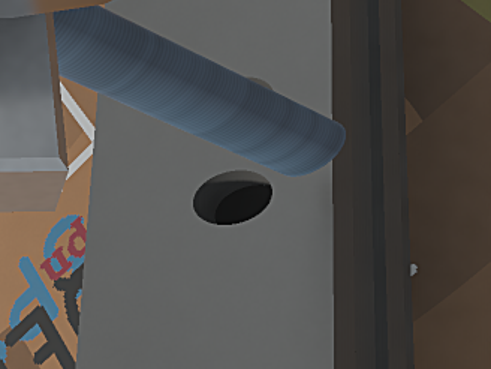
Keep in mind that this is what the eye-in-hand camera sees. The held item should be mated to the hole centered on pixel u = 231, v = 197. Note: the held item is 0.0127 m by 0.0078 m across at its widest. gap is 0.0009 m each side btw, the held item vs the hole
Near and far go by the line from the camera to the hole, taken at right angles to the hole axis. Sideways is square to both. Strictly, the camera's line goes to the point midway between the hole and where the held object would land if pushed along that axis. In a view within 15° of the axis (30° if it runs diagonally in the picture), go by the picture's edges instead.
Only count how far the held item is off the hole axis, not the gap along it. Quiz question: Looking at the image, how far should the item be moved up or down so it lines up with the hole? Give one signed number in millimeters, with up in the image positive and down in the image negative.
-13.3 mm
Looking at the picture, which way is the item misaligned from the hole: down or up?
Up
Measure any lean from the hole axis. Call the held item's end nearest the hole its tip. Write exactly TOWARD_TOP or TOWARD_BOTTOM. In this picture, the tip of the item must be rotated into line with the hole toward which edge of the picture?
TOWARD_BOTTOM
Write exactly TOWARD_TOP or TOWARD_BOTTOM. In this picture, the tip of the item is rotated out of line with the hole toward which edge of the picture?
TOWARD_TOP
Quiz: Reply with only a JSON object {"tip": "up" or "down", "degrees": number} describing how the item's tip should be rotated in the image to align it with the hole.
{"tip": "down", "degrees": 8}
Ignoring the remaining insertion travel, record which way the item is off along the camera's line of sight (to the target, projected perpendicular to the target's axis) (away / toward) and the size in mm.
Toward, 12.3 mm
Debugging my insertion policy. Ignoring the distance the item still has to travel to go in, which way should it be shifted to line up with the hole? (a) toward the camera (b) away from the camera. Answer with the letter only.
b
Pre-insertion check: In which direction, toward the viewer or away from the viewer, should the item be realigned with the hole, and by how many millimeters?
Away from the viewer, 12.3 mm
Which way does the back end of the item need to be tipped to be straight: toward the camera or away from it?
The back end needs to be tipped toward the camera.
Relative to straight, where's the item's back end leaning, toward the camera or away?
It's leaning away from the camera.
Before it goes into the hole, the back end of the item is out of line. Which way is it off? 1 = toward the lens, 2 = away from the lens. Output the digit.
2
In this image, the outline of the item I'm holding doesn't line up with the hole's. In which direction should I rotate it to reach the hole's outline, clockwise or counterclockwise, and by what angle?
Clockwise, 10°.
